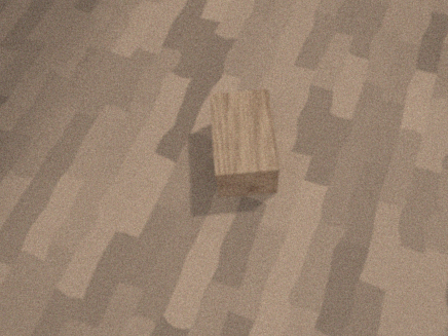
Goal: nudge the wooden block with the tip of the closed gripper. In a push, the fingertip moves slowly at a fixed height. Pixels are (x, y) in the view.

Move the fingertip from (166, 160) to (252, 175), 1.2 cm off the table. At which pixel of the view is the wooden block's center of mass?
(243, 143)

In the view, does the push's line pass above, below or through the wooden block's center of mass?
Below it

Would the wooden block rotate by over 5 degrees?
Yes.
